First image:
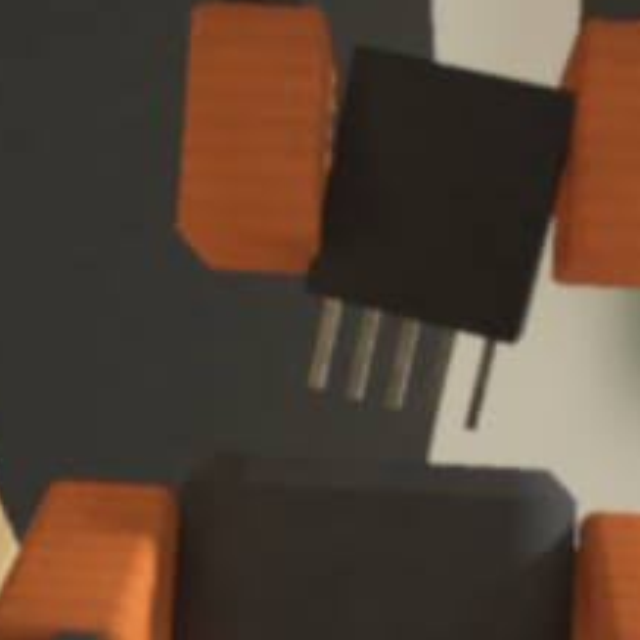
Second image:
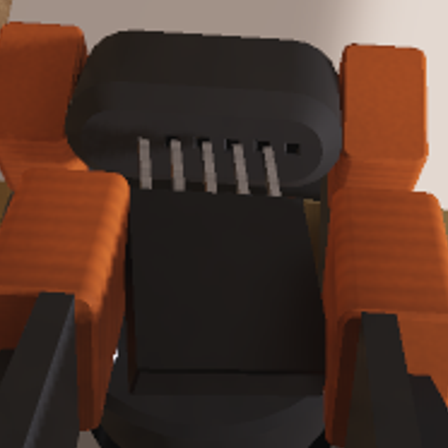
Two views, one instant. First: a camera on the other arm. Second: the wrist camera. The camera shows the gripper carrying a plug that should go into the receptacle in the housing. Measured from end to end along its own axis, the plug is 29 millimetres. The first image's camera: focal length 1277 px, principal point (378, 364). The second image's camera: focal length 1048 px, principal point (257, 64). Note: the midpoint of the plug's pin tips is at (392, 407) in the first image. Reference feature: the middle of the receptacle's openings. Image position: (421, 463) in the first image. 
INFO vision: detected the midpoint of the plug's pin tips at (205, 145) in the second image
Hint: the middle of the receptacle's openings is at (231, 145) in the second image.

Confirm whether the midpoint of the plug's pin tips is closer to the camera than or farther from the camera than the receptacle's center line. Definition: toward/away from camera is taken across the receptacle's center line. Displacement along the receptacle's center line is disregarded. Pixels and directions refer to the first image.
Farther
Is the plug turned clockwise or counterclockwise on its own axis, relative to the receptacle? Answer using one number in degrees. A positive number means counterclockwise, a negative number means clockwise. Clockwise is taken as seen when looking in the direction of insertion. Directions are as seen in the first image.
-10
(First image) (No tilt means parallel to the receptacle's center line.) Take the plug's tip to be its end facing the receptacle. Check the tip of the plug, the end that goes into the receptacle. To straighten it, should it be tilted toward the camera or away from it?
Toward the camera
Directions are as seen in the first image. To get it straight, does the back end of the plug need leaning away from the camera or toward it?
Away from the camera
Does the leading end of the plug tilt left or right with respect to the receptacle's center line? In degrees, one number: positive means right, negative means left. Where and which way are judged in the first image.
-10
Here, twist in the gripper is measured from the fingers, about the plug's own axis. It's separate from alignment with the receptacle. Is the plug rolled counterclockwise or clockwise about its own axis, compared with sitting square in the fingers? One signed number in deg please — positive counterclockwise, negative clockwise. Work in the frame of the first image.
-12
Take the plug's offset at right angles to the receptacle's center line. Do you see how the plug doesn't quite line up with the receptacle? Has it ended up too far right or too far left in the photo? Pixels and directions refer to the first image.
It's ended up too far left.
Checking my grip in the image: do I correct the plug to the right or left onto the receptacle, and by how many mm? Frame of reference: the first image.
Right, 3 mm
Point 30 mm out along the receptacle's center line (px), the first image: (438, 112)
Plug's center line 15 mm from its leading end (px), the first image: (430, 236)
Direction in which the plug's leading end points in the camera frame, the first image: [-0.21, 0.96, 0.20]
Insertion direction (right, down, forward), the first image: [-0.05, 0.99, -0.10]
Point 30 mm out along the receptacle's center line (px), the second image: (213, 322)
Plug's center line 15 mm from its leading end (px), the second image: (218, 258)
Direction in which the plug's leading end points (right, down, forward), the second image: [-0.12, -0.70, 0.70]
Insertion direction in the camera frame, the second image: [0.03, -0.47, 0.88]
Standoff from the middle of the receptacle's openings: 5 mm
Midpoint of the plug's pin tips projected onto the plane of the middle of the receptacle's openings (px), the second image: (208, 124)
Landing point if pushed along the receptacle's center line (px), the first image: (389, 462)
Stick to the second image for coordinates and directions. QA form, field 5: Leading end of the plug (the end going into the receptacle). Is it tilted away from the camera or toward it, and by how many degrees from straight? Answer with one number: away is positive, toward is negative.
-16°
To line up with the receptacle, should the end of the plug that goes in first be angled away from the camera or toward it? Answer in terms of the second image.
away
